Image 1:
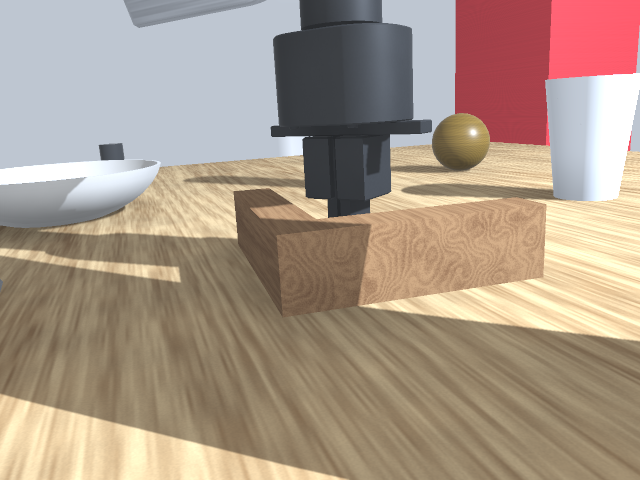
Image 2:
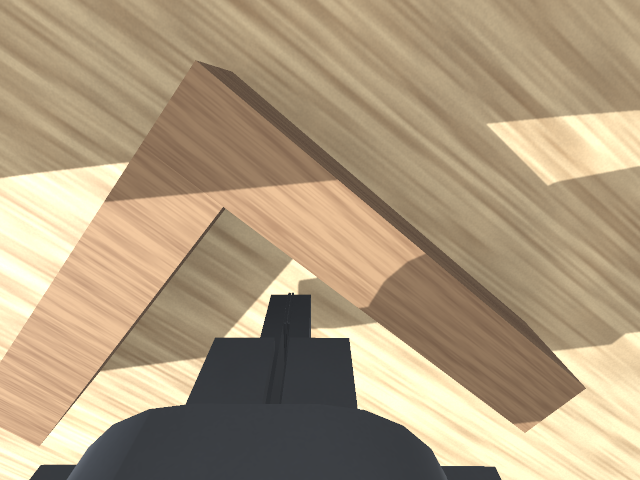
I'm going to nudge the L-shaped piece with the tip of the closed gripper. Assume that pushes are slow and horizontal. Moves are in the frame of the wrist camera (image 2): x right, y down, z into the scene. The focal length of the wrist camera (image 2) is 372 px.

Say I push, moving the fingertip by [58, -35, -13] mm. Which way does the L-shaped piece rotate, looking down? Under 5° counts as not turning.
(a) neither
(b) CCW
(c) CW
b

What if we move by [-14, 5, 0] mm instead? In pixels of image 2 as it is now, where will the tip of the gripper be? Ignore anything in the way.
[252, 331]
